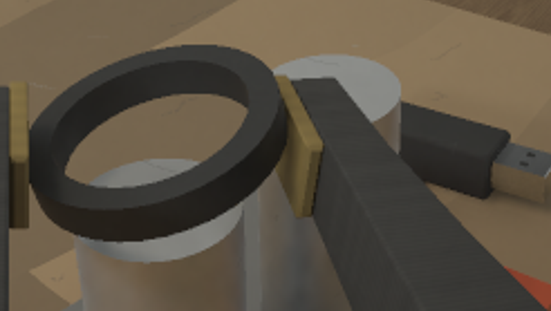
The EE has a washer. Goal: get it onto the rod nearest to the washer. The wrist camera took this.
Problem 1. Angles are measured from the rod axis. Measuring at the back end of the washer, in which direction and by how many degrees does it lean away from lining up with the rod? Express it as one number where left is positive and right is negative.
+11°

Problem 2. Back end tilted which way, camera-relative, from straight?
Toward the camera.

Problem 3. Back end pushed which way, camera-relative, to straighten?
Away from the camera.

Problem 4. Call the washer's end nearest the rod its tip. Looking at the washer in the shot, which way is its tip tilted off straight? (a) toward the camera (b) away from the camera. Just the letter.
b

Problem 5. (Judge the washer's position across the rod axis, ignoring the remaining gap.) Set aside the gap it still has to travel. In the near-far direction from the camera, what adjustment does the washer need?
Move it nearer the camera.

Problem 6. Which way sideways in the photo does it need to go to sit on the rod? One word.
left
